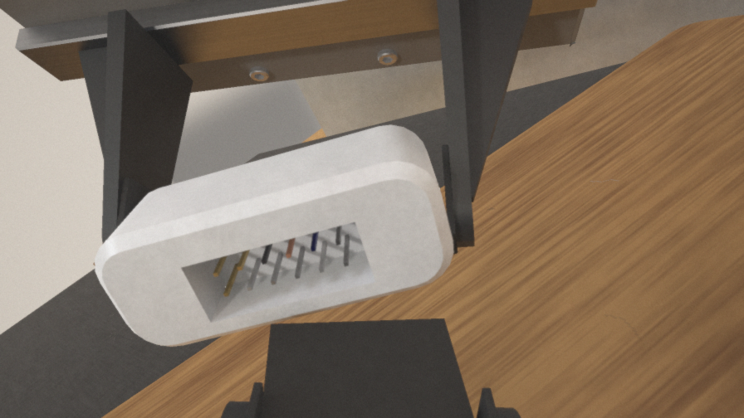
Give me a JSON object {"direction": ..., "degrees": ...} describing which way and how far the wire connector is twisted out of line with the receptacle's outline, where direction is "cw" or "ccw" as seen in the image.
{"direction": "cw", "degrees": 18}
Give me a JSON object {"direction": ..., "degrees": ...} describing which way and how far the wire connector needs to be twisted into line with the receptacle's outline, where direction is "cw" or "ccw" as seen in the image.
{"direction": "ccw", "degrees": 18}
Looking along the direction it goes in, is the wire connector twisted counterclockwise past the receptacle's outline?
No.
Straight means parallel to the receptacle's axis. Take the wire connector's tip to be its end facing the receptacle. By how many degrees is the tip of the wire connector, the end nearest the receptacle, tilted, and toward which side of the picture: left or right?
5° to the left
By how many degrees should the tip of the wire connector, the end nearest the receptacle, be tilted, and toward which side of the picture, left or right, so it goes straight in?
5° to the right
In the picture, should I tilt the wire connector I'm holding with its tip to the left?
No
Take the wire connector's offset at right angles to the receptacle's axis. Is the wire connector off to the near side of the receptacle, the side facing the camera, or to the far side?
far
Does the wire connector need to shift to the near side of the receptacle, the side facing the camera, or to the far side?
near
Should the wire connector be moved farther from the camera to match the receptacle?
No
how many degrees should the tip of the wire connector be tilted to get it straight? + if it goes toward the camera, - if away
-4°
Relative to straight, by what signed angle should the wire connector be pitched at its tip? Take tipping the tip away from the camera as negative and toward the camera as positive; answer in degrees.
-4°
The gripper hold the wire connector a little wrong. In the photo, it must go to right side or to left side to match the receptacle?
Left side
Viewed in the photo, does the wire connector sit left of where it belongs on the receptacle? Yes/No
No
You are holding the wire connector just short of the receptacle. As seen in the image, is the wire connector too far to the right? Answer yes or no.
Yes
